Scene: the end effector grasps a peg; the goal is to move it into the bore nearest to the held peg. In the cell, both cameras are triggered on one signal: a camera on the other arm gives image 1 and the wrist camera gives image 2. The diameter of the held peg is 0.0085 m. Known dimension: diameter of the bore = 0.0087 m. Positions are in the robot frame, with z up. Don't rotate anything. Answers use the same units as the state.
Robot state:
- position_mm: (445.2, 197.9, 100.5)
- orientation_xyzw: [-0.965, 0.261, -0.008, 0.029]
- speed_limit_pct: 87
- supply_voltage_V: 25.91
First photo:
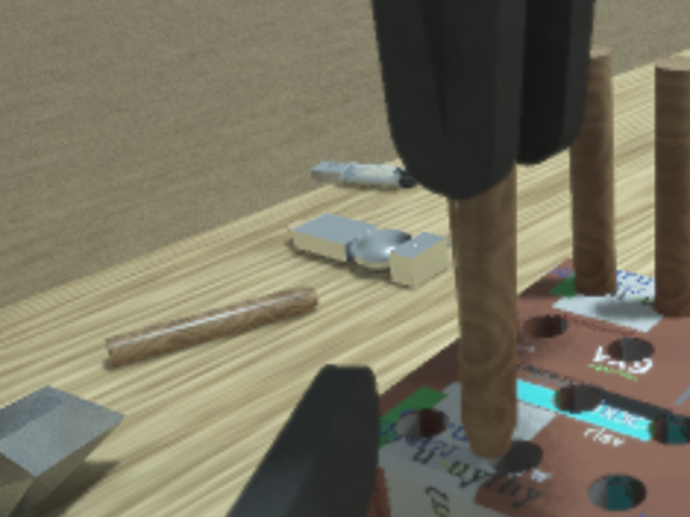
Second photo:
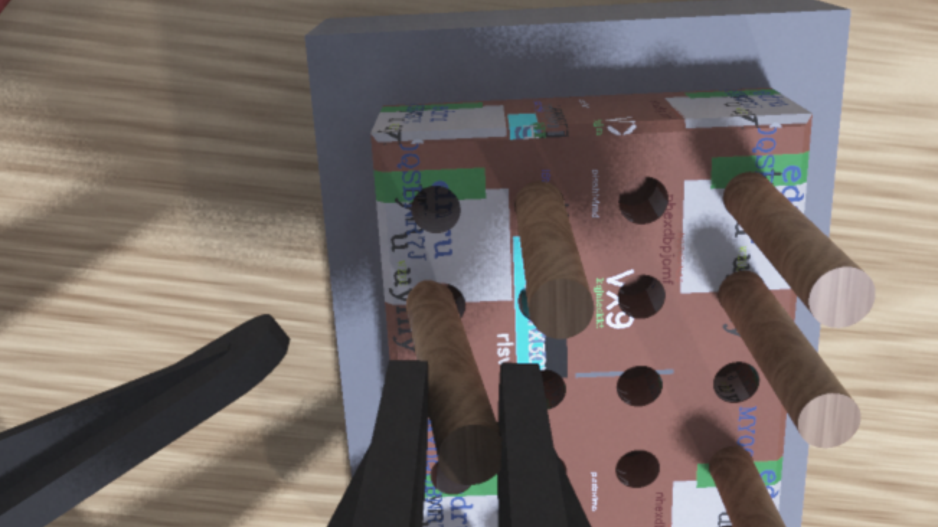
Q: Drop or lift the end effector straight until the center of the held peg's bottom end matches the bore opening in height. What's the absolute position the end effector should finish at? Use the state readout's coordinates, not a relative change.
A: (445.2, 197.9, 98.7)

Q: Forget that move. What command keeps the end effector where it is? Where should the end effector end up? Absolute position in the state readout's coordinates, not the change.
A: (445.2, 197.9, 100.5)
